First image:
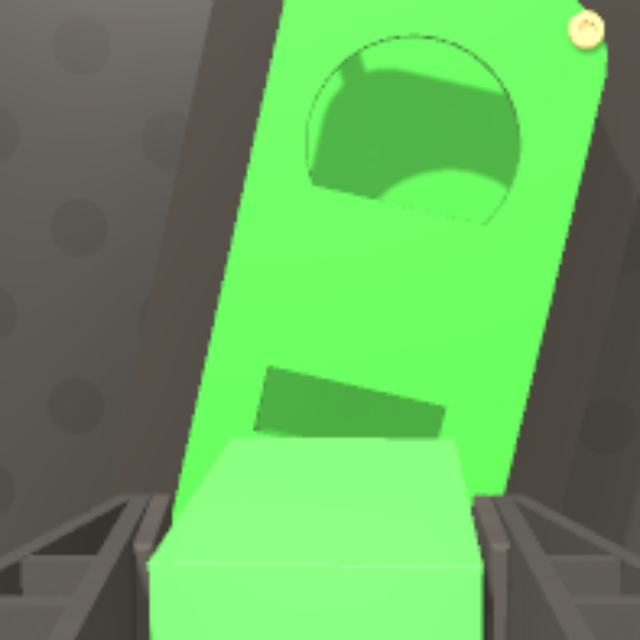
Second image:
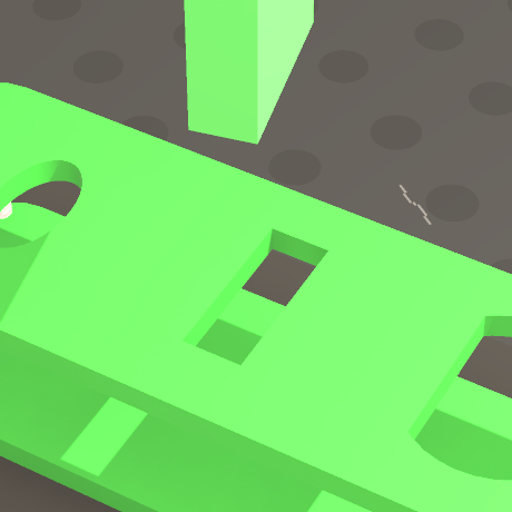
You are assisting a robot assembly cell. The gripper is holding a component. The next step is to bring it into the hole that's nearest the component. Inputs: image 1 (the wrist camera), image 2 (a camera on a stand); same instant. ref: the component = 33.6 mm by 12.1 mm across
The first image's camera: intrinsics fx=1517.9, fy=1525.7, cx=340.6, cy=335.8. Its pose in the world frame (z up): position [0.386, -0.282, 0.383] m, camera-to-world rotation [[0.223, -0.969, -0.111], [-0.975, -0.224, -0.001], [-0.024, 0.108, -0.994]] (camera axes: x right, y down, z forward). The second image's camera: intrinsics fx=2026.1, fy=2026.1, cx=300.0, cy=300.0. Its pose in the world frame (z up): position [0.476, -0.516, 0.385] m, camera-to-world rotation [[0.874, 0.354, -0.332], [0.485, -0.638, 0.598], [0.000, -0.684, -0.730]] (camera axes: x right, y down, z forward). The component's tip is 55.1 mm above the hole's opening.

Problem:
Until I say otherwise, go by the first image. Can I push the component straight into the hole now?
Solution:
Not yet. Twist the component 13° clockwise, as seen from its tail end. Then slide it straight in.
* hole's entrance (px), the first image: [349, 418]
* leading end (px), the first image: [342, 477]
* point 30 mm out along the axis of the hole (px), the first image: [346, 448]
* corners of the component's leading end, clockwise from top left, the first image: [231, 437], [454, 438], [453, 517], [232, 515]
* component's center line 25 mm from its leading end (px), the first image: [336, 512]
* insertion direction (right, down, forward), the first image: [0.02, -0.11, 0.99]
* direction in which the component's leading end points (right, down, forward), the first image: [0.04, -0.10, 0.99]
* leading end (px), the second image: [252, 75]
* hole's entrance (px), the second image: [257, 294]
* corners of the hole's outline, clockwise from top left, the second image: [272, 228], [328, 250], [240, 365], [182, 340]
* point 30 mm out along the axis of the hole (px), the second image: [254, 181]
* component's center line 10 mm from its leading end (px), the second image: [252, 29]
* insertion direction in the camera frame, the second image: [0.00, 0.68, 0.73]
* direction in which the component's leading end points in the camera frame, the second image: [-0.01, 0.69, 0.72]
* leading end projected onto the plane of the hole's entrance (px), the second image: [257, 294]
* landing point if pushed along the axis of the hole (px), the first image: [349, 418]

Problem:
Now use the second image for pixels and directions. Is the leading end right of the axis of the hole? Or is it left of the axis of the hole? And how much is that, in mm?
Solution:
right, 0.1 mm
